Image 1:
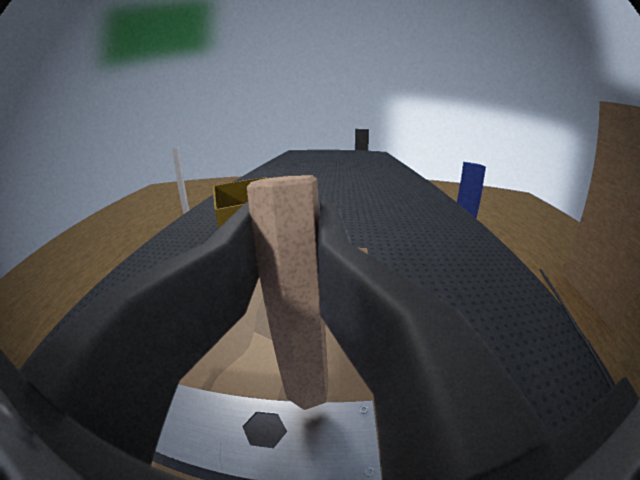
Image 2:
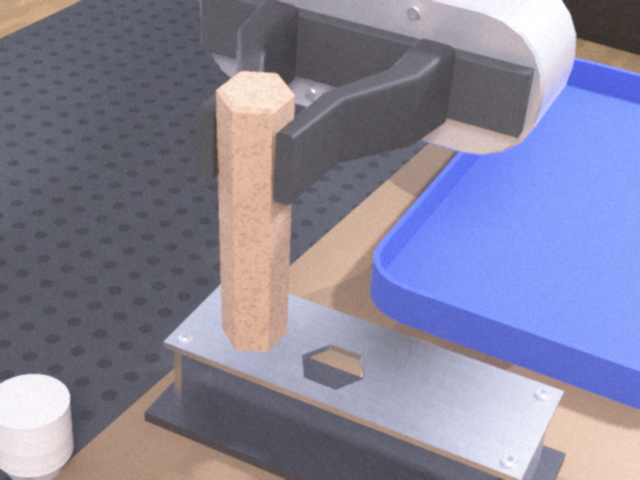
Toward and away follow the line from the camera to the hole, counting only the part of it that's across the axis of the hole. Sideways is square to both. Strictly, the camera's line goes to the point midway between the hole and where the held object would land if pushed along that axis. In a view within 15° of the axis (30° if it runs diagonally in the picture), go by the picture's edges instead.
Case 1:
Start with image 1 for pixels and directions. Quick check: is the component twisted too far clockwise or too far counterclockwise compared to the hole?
counterclockwise

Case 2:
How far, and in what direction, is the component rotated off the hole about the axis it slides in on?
23.7 degrees counterclockwise

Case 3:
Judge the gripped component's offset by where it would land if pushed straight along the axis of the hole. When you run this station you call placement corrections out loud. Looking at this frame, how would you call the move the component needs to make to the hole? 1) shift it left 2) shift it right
1

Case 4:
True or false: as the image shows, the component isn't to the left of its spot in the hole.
True

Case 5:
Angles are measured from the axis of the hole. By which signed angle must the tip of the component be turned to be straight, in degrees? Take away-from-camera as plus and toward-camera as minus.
+8.5°

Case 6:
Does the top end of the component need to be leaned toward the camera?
Yes

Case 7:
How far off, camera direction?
6.4 mm too far from the camera.

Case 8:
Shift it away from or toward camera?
Toward

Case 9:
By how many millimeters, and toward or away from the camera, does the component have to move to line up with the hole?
6.4 mm toward the camera.
